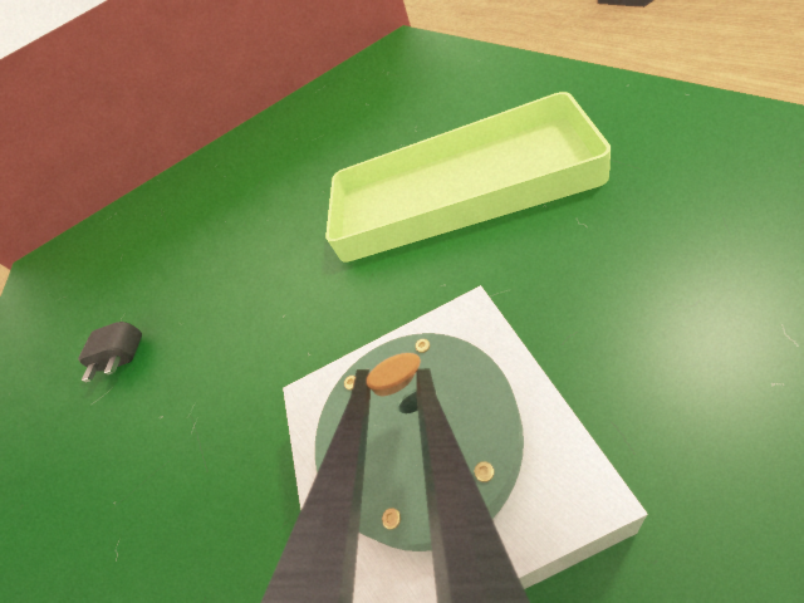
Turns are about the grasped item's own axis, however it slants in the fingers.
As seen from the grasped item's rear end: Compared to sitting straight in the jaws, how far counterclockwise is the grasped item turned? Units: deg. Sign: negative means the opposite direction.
27
